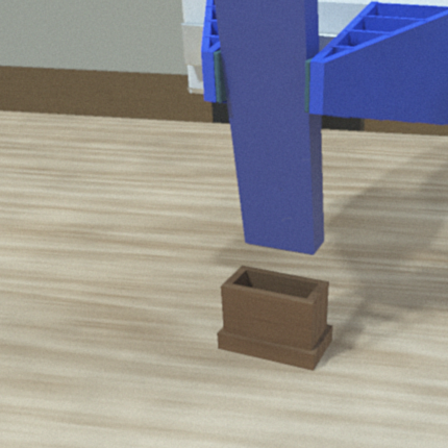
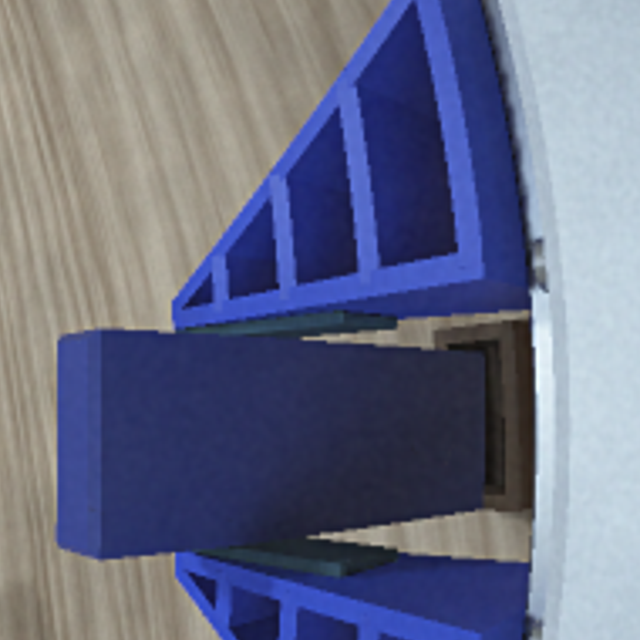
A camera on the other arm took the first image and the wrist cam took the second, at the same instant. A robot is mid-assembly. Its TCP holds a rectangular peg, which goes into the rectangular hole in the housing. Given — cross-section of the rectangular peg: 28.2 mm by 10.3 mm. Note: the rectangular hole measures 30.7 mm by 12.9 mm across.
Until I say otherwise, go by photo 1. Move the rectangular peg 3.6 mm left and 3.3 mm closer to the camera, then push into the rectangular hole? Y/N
No. Swing the rectangular peg's tail end 4.1° right and 5.8° farther from the camera, pivoting on its tip. Roll it 2.2° counterclockwise, as seen from its tail end. Then make that move, and push it straight in.

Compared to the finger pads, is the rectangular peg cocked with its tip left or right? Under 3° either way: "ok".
ok
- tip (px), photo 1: (284,244)
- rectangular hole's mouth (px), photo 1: (275,283)
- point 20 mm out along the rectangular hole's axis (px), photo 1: (274,234)
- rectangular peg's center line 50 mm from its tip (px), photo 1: (274,106)
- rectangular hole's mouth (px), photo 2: (477,417)
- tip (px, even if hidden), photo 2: (466,430)
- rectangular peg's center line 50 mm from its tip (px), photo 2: (288,437)
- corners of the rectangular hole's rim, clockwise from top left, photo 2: (446,344), (499,338), (505,494), (453,493)
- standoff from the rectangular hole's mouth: 14.7 mm
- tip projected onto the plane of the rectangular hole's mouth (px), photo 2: (496,427)
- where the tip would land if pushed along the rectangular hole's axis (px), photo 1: (284,279)

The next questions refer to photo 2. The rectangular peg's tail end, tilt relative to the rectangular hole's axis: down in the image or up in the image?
up

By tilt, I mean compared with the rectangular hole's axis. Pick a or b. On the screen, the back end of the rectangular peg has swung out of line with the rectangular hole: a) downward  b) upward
b
